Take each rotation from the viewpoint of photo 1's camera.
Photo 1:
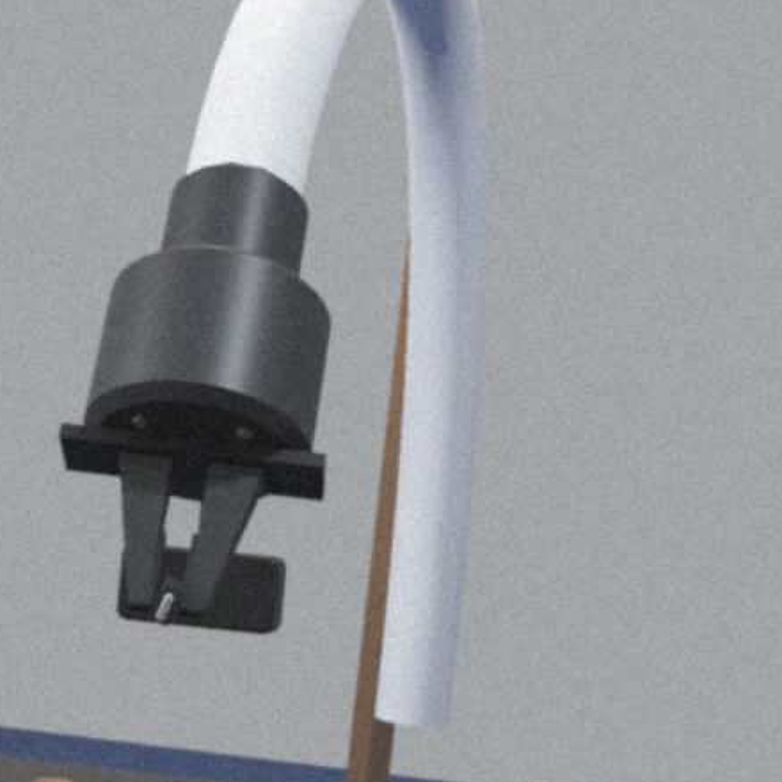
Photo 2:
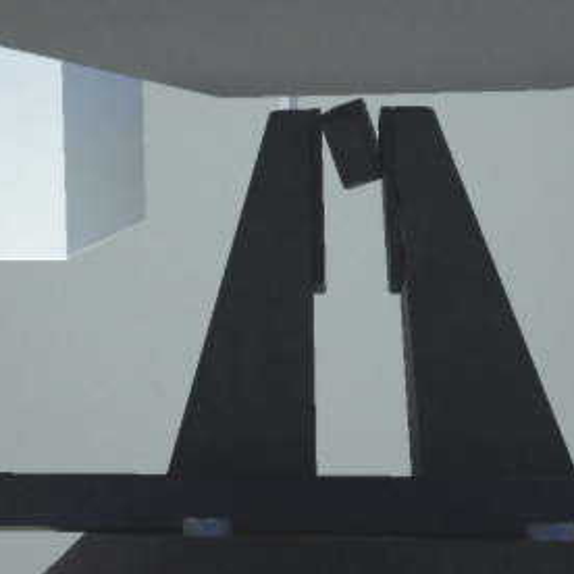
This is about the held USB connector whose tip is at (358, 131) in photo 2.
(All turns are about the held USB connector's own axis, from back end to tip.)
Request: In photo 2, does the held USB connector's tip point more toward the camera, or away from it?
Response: away
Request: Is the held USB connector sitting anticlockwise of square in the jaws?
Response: no
